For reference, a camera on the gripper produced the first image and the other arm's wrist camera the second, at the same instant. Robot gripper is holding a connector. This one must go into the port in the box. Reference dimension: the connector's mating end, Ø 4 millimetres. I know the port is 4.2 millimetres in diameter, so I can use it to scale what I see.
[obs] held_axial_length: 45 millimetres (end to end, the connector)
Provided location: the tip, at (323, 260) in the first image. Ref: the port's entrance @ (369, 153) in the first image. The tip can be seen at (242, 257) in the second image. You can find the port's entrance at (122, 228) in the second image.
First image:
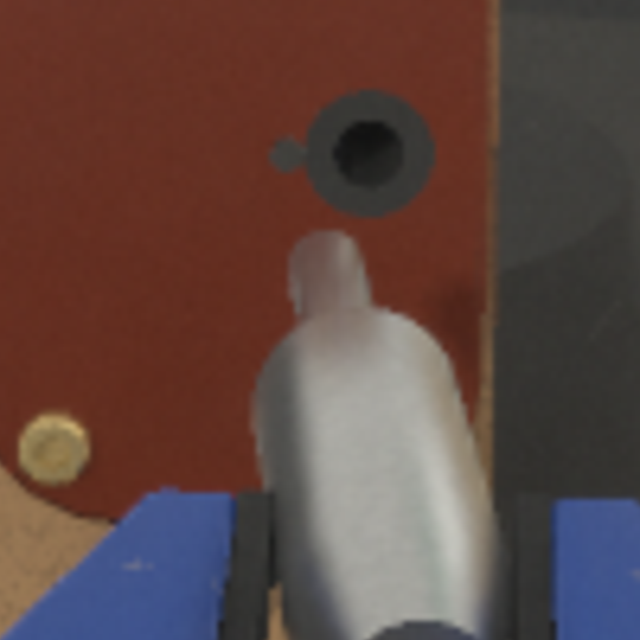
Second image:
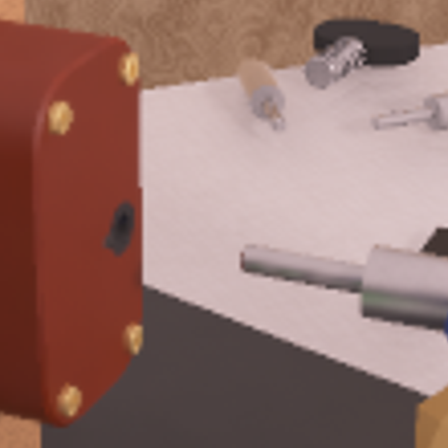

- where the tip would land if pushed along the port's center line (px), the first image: (325, 148)
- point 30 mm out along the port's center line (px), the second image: (320, 265)
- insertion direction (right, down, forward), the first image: [-0.04, -0.14, 0.99]
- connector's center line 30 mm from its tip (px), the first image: (380, 520)
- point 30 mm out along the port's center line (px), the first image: (373, 336)

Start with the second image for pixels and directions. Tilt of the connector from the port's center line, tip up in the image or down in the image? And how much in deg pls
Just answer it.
up, 0.1°
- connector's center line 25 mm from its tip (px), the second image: (419, 290)

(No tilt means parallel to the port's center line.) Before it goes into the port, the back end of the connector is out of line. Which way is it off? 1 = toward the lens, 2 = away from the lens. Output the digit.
2

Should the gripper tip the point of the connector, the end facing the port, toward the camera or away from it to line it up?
Away from it
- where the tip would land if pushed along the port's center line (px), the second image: (113, 233)
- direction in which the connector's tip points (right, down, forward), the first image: [-0.13, -0.19, 0.97]

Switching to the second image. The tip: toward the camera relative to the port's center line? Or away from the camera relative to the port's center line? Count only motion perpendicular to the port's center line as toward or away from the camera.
toward

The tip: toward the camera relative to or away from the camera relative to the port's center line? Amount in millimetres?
toward, 2.5 mm
